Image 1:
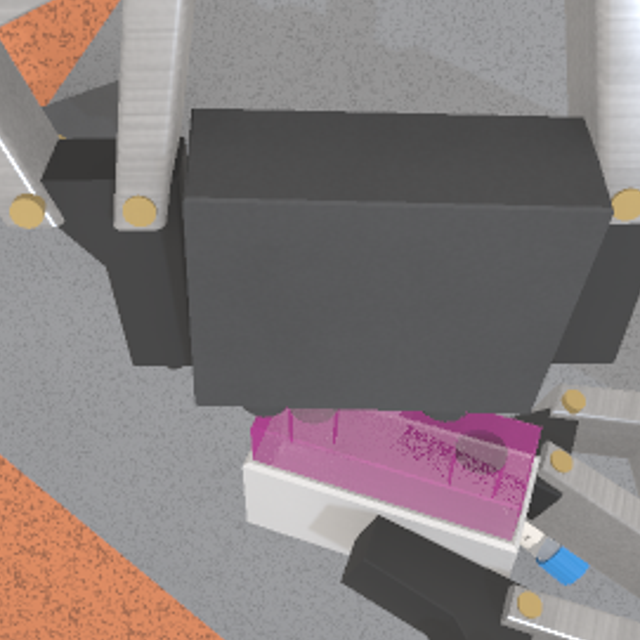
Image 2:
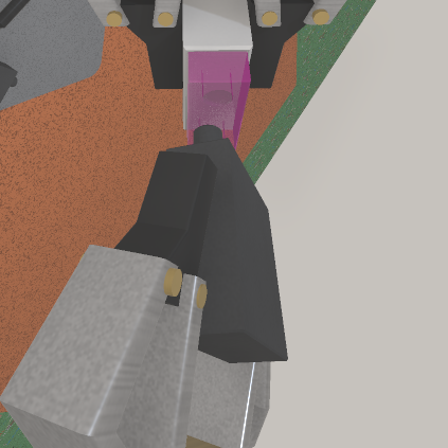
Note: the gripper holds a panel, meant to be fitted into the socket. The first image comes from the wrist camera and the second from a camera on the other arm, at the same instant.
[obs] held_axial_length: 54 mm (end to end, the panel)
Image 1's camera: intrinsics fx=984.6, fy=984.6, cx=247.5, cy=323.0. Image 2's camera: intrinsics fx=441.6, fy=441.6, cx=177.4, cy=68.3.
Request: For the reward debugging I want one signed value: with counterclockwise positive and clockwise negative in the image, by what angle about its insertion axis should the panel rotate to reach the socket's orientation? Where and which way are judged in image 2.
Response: -19.9°
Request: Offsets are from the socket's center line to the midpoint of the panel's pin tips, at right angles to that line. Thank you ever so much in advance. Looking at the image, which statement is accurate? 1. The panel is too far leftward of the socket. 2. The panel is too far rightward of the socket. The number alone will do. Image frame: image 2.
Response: 2
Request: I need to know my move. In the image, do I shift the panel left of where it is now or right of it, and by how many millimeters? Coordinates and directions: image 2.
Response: Left of it, 1.4 mm
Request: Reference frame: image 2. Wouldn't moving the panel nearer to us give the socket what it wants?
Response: Yes
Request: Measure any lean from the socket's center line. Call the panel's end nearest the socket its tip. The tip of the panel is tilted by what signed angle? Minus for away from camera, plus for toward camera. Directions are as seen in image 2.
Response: -3.2°
